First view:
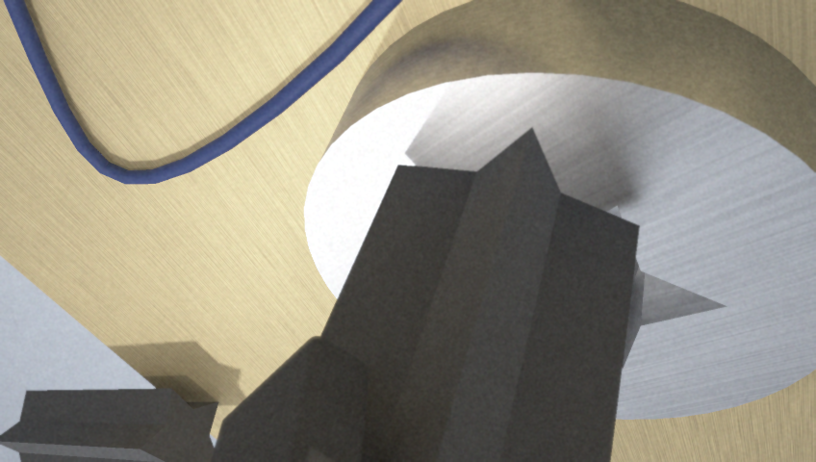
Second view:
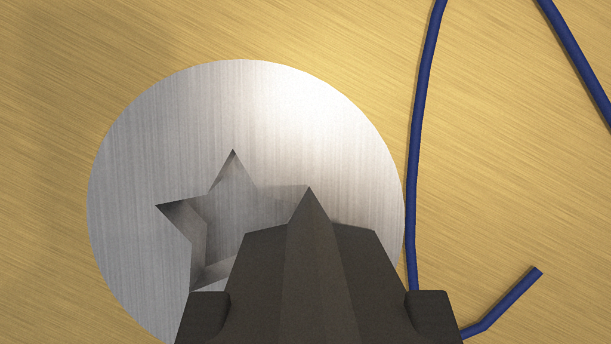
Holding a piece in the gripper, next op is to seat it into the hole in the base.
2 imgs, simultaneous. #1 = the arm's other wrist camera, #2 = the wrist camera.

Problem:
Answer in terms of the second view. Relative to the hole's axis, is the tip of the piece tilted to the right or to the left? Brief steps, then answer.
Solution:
Tip at (310,251)
30 mm back along its center line: (313,296)
If it were straight, that would be at (308,297)
The difference has a component of 4.3 px to the right
At about 4.11 px/mm, that's 4.3 / 4.11 = 1.0 mm
Its rear end leans asin(1.0 / 30) = 2° that way, so its tip points to the left
So: Left
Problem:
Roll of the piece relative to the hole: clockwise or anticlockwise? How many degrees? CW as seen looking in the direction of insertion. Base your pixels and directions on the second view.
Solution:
Anticlockwise, 1°
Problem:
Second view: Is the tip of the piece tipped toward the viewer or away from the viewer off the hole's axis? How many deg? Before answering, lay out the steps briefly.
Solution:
Tip at (310,251)
30 mm back along its center line: (313,296)
If it were straight, that would be at (308,297)
The difference has a component of 1.2 px toward the viewer
At about 3.85 px/mm, that's 1.2 / 3.85 = 0.3 mm
Its rear end leans asin(0.3 / 30) = 1° that way, so its tip points away from the viewer
So: Away, 1°
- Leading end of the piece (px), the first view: (509,220)
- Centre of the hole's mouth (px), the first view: (575,294)
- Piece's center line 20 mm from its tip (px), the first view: (481,316)
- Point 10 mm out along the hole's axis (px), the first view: (569,339)
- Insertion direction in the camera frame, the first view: [0.26, -0.75, 0.61]
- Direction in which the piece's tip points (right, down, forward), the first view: [0.29, -0.73, 0.62]
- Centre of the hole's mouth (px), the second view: (234,230)
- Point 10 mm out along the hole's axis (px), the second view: (228,241)
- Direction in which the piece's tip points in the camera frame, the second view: [-0.02, -0.19, 0.98]
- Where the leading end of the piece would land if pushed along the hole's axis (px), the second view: (310,249)
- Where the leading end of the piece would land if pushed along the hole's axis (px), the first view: (511,210)
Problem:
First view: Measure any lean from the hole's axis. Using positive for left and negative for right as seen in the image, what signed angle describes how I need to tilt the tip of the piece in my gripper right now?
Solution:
2°
